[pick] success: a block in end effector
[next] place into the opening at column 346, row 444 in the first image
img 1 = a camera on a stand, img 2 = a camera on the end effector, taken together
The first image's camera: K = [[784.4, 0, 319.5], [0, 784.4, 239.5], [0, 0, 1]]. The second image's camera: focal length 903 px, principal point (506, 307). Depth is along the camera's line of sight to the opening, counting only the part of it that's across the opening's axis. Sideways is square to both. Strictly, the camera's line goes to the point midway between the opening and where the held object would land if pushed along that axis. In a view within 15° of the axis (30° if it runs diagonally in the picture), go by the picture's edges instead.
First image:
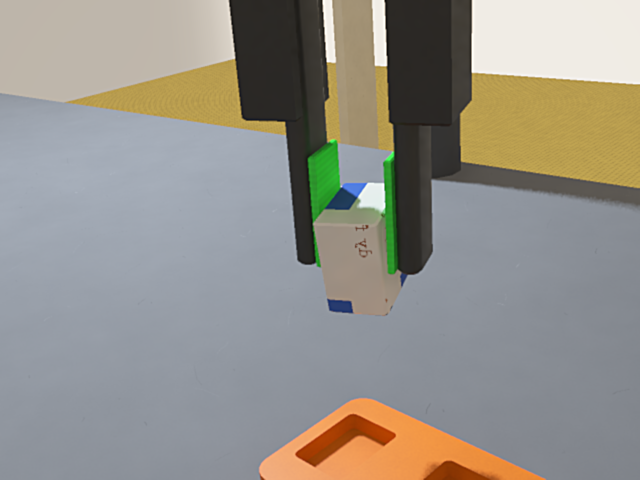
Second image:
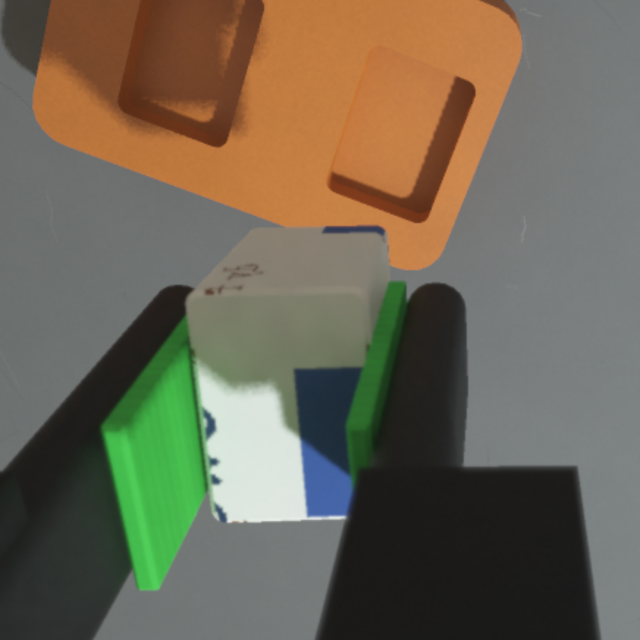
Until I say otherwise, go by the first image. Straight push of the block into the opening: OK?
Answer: Not yet. Swing the block's rear end 5 deg right and 5 deg away from the camera, pivoting on its leading end. Roll it 23 deg clockwise, as seen from its rear end. Move the block 11.6 mm left and 11.9 mm toward the camera. Then push it straight in.

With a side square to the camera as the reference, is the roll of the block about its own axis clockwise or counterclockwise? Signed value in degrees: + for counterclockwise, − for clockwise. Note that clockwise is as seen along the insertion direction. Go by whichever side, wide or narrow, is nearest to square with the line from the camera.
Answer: -22
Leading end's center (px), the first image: (371, 290)
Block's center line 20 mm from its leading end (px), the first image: (363, 237)
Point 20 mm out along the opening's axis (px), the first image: (342, 395)
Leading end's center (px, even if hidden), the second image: (324, 321)
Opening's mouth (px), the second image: (399, 138)
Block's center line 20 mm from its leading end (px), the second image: (303, 371)
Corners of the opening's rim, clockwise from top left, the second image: (372, 41), (479, 85), (424, 226), (323, 188)
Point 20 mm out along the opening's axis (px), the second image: (388, 165)
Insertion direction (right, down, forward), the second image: [-0.01, -0.41, 0.91]
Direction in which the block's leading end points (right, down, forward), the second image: [-0.05, -0.31, 0.95]
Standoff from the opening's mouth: 52.9 mm
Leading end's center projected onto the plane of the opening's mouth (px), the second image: (370, 211)
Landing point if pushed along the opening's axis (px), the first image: (377, 422)
